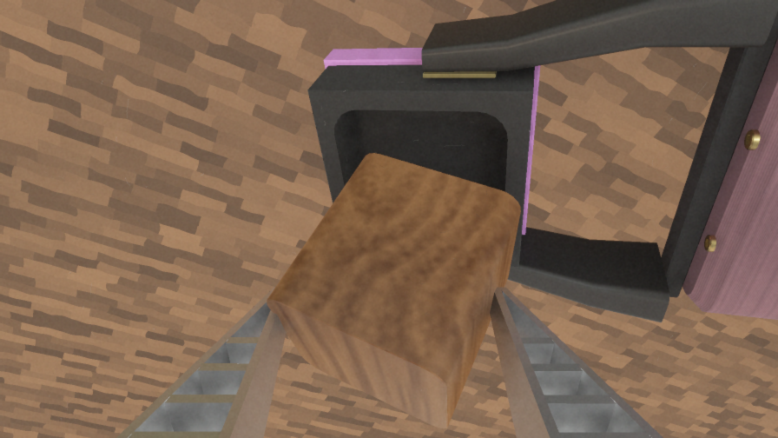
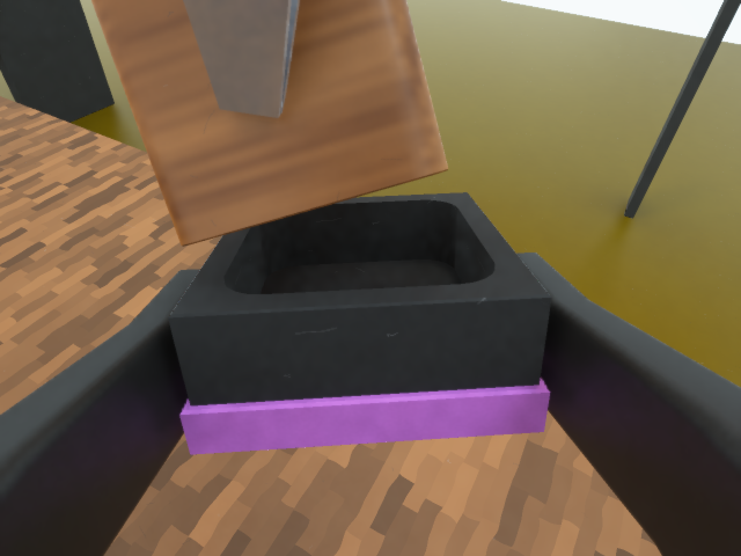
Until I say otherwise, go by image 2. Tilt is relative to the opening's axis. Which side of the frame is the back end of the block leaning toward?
Left
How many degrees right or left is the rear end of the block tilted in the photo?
13° left.
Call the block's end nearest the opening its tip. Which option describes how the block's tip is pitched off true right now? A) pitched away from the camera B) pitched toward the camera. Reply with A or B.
B
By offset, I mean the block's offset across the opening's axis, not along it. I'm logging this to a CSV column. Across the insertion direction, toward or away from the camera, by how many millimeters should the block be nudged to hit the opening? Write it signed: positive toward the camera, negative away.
-7
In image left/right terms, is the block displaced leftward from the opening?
Yes
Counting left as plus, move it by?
-5 mm
